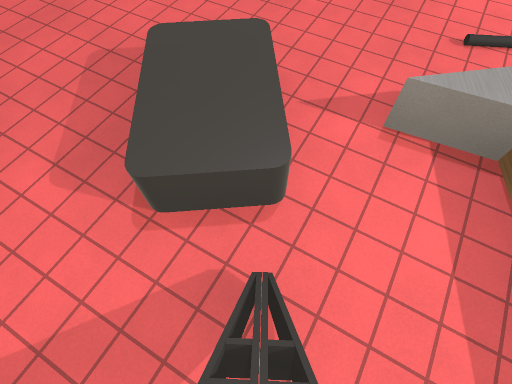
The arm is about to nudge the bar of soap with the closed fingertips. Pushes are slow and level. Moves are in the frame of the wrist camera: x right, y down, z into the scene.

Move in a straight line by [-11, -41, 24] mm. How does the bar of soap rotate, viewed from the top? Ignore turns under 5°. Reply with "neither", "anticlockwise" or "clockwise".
neither
